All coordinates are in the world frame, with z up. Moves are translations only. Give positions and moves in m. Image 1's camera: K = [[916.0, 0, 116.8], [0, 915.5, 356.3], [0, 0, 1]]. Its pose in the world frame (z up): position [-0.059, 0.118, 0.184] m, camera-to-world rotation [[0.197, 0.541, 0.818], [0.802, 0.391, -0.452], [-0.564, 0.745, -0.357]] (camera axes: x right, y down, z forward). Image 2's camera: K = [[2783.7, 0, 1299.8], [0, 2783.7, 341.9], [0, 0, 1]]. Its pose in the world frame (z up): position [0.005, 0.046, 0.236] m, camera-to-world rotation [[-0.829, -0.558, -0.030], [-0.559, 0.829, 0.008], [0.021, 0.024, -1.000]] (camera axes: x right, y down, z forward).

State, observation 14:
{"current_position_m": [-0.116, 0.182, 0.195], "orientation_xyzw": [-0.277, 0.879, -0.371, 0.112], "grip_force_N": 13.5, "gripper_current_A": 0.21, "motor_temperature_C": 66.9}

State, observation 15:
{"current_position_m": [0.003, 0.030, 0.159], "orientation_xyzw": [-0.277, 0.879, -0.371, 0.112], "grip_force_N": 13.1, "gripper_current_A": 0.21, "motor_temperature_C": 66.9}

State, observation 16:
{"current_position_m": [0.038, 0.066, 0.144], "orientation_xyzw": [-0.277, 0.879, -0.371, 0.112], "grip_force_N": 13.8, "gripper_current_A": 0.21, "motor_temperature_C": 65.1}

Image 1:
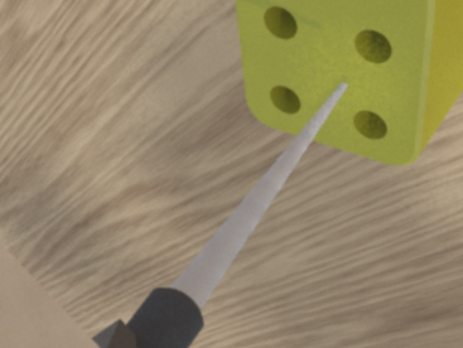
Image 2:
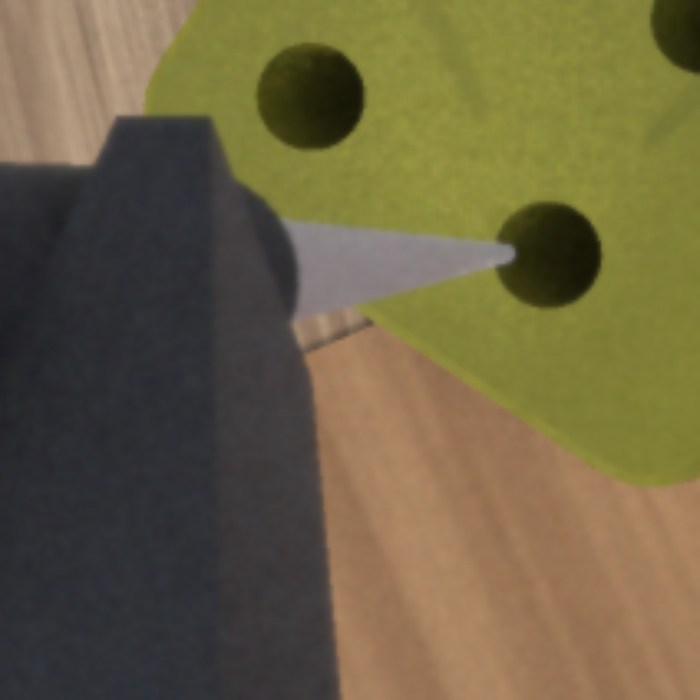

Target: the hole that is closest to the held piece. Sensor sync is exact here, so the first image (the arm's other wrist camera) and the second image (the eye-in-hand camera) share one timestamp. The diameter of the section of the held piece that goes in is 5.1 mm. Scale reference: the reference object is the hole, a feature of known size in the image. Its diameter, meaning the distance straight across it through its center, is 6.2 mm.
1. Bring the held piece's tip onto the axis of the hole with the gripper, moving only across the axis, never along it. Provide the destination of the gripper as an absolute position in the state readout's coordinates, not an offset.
[0.038, 0.066, 0.144]
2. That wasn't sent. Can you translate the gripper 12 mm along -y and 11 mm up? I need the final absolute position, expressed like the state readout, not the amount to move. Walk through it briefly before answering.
Now at [0.038, 0.066, 0.144]
Move by [0.000, -0.012, 0.011]
x: 0.038 + 0.000 = 0.038
y: 0.066 - 0.012 = 0.054
z: 0.144 + 0.011 = 0.155
Final answer: [0.038, 0.054, 0.155]
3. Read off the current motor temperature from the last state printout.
65.1 C
